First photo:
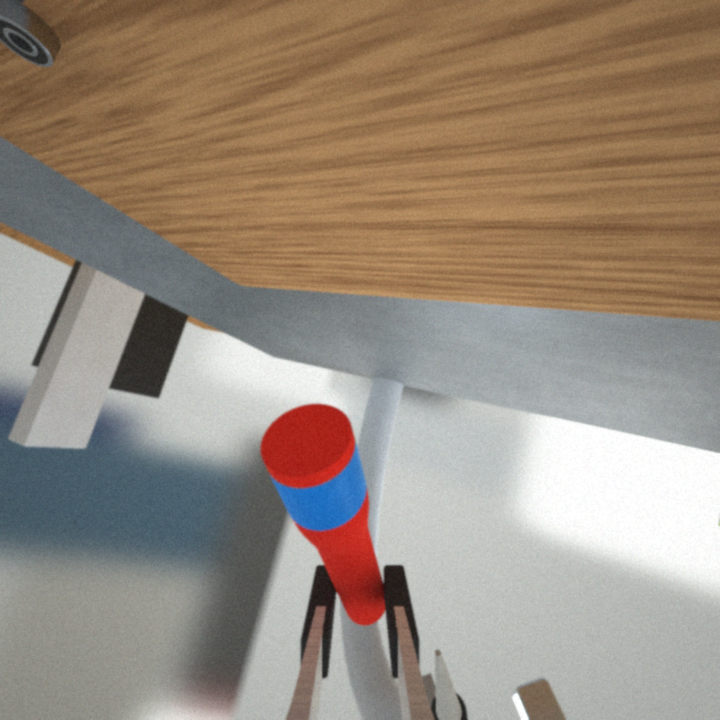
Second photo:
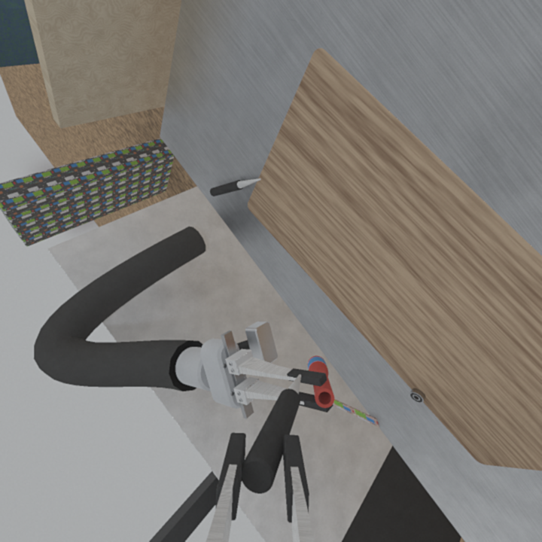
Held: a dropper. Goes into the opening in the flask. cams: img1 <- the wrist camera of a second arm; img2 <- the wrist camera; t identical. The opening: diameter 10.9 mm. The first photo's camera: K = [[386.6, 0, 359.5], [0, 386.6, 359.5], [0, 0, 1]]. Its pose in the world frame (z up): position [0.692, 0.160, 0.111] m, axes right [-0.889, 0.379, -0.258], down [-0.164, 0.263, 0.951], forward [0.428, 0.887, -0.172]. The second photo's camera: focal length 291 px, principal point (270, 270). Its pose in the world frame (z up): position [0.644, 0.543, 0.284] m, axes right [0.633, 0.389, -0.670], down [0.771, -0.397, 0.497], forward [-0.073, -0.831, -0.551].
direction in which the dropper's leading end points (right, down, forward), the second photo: [0.24, 0.03, 0.97]
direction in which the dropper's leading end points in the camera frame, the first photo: [-0.19, -0.85, -0.49]
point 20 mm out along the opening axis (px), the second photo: (327, 408)
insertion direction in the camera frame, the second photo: [0.08, 0.02, 1.00]
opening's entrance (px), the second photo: (324, 398)
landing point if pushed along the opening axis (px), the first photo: (437, 647)
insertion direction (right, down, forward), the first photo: [-0.15, -0.78, -0.61]
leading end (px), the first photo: (437, 652)
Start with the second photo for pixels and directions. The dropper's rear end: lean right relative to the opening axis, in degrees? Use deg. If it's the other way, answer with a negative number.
-9
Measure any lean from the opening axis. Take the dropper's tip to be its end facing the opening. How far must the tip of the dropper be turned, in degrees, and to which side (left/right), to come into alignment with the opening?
9 degrees, left
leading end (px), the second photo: (299, 375)
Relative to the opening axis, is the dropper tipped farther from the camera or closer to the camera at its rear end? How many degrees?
closer, 2 deg
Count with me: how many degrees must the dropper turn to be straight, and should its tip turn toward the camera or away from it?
2 degrees, toward the camera.
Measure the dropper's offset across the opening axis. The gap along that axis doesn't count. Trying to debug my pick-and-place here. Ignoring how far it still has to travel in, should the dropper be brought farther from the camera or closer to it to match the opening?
Farther
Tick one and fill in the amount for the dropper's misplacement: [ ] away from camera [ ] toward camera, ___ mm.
Toward camera, 23.0 mm
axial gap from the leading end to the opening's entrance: 0.59 cm
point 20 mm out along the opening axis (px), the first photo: (372, 619)
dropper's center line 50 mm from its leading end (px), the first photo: (448, 711)
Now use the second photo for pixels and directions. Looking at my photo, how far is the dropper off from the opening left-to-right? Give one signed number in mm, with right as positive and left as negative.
-17.7 mm
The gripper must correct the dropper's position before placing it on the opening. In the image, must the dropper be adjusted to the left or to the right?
To the right
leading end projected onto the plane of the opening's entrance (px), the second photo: (299, 373)
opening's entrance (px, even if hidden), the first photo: (365, 600)
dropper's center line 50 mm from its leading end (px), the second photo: (289, 399)
